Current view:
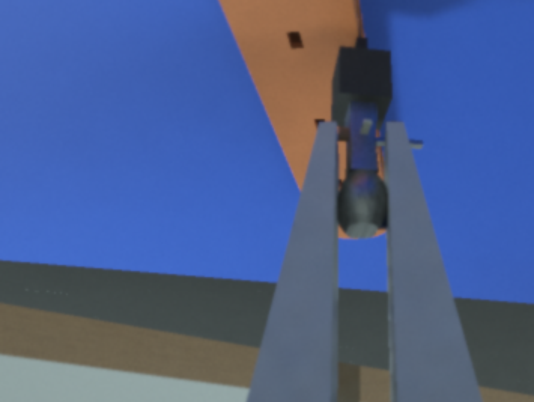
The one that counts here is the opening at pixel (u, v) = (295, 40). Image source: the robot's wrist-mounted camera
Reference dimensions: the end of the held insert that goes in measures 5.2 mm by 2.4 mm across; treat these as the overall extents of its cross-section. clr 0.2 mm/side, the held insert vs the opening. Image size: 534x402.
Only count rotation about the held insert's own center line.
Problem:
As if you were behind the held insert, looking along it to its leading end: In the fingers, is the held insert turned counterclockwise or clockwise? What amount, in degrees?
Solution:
clockwise, 10°
